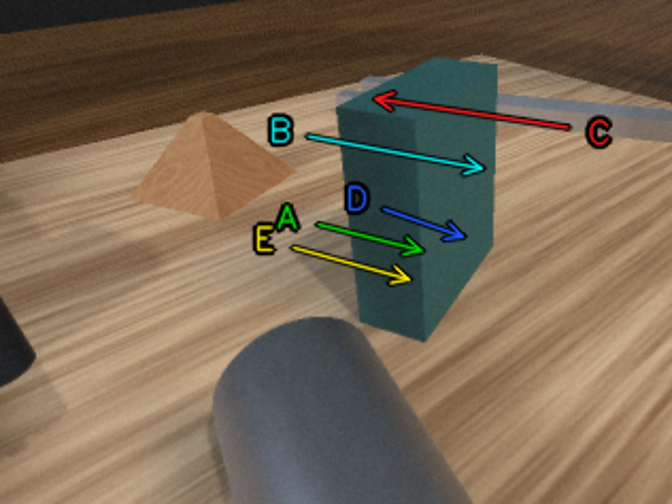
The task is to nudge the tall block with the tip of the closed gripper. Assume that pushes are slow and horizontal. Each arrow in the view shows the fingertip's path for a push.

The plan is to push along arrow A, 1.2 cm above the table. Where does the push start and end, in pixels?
From (317, 224) to (421, 250)

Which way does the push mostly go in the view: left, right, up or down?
right

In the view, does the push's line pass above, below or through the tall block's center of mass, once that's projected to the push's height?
Through it

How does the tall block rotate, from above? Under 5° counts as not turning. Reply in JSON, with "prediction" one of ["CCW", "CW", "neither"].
{"prediction": "neither"}
